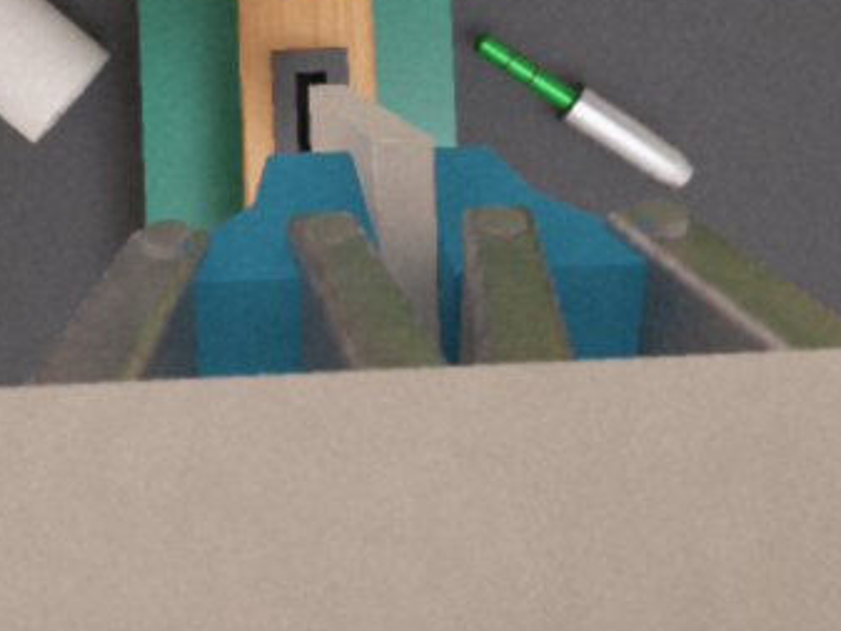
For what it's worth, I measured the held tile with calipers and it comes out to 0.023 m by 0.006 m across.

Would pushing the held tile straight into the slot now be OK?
Yes. It's lined up and straight, so guide it straight in.
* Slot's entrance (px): [312, 129]
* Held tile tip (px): [329, 152]
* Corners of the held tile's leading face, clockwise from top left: [308, 85], [343, 84], [349, 220], [314, 221]
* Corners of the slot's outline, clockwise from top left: [294, 72], [326, 71], [330, 187], [299, 188]
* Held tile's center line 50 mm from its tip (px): [374, 213]
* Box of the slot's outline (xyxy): [294, 71, 330, 188]
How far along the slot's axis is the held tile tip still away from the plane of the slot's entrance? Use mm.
Can't tell exactly from nearly end-on: about 16 to 37 mm. A look from the side would settle it.
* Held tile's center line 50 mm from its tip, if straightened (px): [374, 214]
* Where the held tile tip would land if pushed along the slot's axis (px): [312, 129]
